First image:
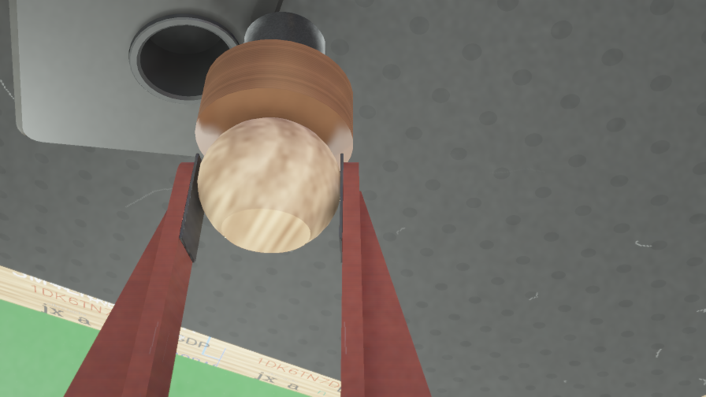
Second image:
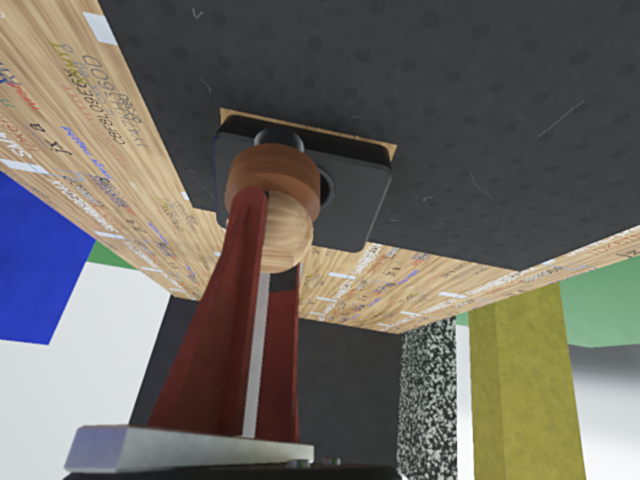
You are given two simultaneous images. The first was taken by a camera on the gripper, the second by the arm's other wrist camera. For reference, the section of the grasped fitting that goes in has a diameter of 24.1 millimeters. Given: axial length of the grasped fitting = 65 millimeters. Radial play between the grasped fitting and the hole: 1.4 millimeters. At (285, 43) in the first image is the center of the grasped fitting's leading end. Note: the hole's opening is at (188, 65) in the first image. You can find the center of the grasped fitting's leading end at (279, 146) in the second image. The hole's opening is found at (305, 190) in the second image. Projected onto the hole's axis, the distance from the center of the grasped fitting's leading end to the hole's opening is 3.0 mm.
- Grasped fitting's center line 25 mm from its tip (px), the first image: (279, 105)
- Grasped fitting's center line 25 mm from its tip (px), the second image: (275, 183)
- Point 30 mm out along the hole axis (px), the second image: (298, 226)
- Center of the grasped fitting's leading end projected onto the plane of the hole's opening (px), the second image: (280, 143)
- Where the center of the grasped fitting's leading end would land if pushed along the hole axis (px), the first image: (283, 37)
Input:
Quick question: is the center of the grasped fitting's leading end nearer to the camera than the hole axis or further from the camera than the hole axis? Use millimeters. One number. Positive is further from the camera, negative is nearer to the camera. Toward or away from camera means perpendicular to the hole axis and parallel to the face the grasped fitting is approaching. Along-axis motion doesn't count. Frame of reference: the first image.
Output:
-6
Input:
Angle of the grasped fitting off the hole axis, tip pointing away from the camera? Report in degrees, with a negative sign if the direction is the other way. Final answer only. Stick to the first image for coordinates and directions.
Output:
-2.1
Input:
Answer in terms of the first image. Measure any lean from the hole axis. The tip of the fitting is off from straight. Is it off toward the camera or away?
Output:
toward
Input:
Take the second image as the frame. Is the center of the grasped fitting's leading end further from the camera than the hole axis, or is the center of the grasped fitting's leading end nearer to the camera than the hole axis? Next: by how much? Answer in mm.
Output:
24 mm nearer
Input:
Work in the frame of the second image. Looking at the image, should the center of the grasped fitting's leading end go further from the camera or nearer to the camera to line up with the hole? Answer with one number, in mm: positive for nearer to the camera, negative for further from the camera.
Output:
-24
